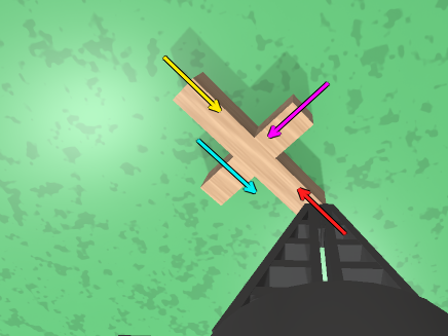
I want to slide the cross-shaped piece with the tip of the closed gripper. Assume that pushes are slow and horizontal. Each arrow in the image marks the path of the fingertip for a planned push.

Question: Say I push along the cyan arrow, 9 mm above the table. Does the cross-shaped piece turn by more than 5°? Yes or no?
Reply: Yes
